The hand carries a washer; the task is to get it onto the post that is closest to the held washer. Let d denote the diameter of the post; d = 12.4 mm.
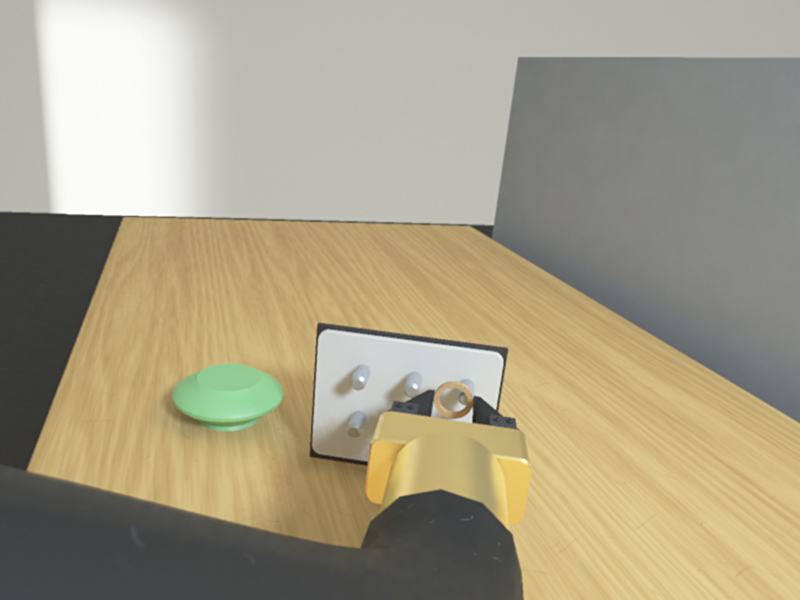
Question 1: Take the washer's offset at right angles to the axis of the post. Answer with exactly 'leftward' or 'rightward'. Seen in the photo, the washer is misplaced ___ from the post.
leftward
